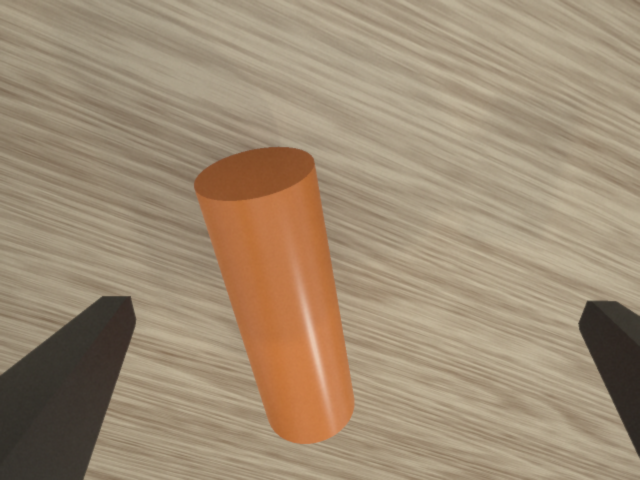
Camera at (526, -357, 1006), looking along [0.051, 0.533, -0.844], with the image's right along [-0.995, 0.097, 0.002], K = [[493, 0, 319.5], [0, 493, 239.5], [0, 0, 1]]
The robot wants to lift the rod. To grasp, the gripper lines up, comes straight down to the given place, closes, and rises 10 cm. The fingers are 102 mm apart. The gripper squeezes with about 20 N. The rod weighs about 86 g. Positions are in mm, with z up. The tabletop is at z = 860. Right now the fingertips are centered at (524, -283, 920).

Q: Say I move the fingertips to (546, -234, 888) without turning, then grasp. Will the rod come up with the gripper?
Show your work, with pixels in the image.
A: Open fingertips: (145, 361) and (447, 364)
Their height above the table: 28 mm
Way in: clear.
The fingers overlap it by 7 mm from their tips.
They meet a corner or a slope.
That's too steep for friction to hold.
Answer: No.

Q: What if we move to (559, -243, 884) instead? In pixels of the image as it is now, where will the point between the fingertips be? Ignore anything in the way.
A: (254, 339)

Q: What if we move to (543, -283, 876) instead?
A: (287, 219)

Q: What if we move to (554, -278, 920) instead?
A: (231, 337)

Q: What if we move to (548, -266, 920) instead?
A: (266, 371)

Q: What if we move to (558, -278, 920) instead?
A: (218, 337)

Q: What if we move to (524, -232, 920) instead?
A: (369, 449)

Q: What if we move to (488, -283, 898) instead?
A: (491, 242)
